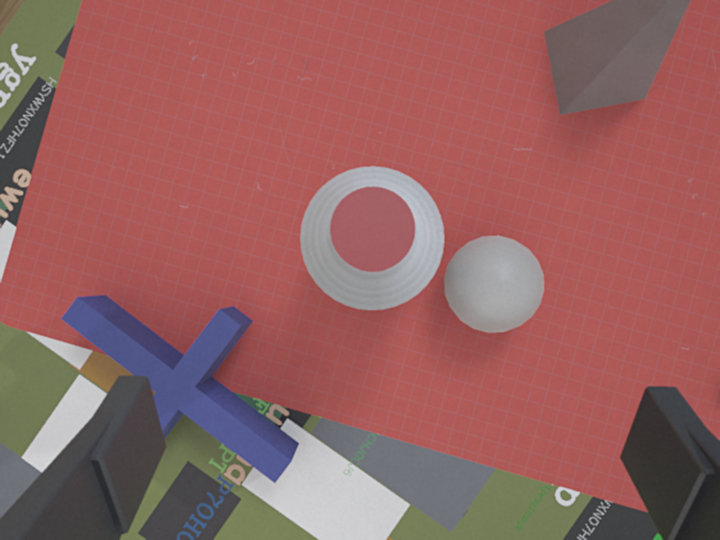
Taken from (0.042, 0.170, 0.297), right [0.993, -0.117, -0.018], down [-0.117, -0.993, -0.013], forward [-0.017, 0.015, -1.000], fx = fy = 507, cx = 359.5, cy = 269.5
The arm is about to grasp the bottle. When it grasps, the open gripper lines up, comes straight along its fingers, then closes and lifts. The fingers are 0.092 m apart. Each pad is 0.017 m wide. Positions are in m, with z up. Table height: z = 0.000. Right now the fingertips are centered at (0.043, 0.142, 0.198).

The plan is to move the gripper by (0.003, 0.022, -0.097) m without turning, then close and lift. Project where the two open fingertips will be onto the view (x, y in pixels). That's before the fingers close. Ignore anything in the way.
(265, 289) and (502, 293)

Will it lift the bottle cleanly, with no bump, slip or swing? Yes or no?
No

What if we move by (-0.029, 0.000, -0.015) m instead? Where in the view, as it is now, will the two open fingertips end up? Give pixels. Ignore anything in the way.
(60, 409) and (467, 418)

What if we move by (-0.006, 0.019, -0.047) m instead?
(197, 306) and (516, 312)

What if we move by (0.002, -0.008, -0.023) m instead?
(212, 419) and (594, 428)

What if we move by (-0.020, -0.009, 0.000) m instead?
(66, 471) and (535, 482)
